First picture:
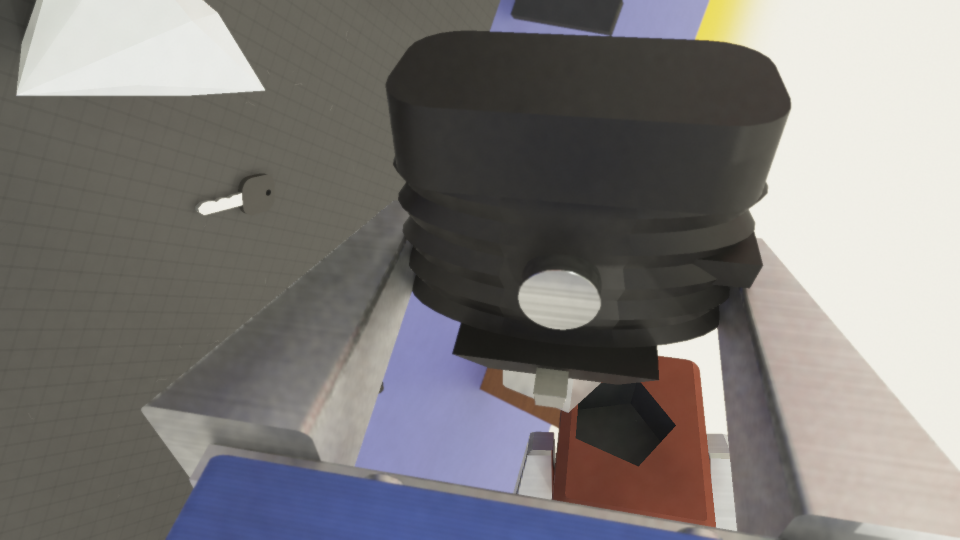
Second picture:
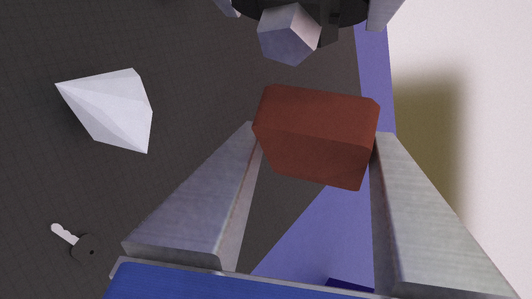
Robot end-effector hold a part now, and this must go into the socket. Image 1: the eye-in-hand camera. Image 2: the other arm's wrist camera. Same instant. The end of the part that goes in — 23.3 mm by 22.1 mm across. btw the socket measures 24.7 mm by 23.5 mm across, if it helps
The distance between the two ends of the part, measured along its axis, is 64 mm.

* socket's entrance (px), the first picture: (621, 417)
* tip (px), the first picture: (554, 366)
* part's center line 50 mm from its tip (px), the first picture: (573, 158)
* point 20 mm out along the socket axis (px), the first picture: (634, 367)
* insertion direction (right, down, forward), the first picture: [0.01, 0.72, 0.69]
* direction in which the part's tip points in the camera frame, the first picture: [0.03, 0.75, 0.66]
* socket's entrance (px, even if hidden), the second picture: (314, 121)
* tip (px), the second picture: (283, 47)
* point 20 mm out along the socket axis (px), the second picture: (326, 75)
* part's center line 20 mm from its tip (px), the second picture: (296, 8)
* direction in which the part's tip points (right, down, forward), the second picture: [-0.26, 0.90, -0.34]
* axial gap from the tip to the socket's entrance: 0.0251 m
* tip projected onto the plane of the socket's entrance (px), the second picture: (265, 105)
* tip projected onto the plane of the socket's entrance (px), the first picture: (546, 430)

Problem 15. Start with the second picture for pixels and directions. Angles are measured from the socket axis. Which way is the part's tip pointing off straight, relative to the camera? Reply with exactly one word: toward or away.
toward

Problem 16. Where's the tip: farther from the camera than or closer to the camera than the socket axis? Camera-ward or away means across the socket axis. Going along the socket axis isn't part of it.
closer

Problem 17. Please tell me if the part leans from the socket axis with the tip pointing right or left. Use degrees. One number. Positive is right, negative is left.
1

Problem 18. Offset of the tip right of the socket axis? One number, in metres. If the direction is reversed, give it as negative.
-0.0185

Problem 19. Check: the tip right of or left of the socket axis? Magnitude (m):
left, 0.0185 m

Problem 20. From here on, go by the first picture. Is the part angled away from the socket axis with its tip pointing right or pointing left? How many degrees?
right, 1 degree

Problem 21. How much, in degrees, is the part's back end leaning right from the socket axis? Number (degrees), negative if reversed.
-1
